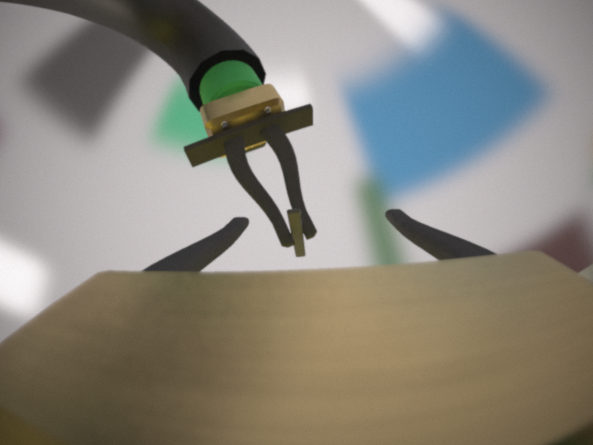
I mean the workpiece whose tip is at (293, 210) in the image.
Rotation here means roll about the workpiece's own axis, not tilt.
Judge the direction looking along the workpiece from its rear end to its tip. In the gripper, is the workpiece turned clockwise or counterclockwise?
counterclockwise
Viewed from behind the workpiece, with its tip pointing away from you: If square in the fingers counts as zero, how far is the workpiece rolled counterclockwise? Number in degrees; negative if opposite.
18
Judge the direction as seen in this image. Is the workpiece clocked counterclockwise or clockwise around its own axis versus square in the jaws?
clockwise
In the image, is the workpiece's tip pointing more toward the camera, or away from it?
toward
